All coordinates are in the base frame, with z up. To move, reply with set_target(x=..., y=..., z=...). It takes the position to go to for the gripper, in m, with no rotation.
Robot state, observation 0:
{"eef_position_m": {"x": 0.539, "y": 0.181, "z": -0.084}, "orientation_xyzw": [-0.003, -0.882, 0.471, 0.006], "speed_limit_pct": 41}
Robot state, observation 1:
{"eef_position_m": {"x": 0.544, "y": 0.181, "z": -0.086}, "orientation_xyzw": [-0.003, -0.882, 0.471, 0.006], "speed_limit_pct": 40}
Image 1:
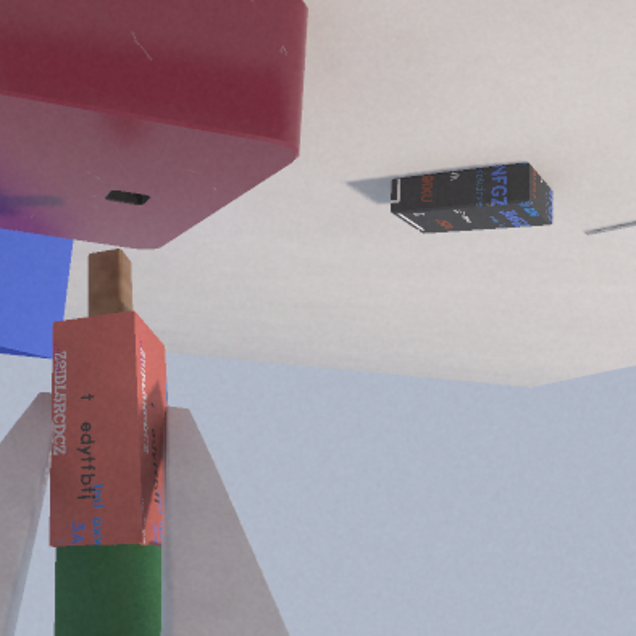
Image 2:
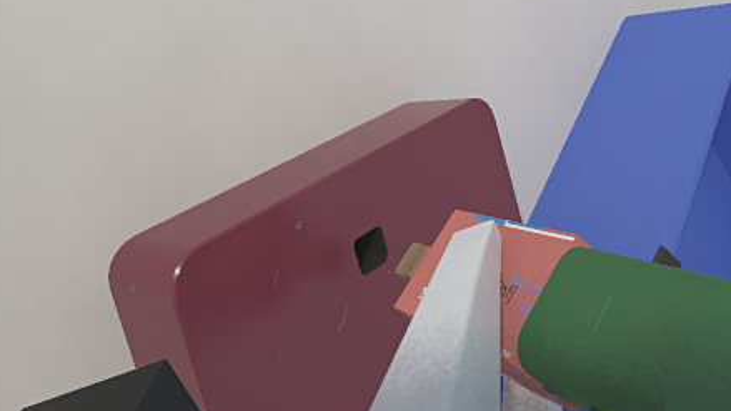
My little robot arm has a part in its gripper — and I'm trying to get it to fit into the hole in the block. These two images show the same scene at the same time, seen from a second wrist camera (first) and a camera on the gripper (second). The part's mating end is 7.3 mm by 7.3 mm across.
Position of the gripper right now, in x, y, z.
{"x": 0.544, "y": 0.181, "z": -0.086}
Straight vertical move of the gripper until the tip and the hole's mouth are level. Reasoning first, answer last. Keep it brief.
Now at {"x": 0.544, "y": 0.181, "z": -0.086}
Move by {"x": 0.000, "y": 0.000, "z": -0.013}
x: 0.544 + 0.000 = 0.544
y: 0.181 + 0.000 = 0.181
z: -0.086 - 0.013 = -0.099
Answer: set_target(x=0.544, y=0.181, z=-0.099)
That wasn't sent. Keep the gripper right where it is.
set_target(x=0.544, y=0.181, z=-0.086)
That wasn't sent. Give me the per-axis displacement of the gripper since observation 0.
{"x": 0.005, "y": 0.000, "z": -0.002}
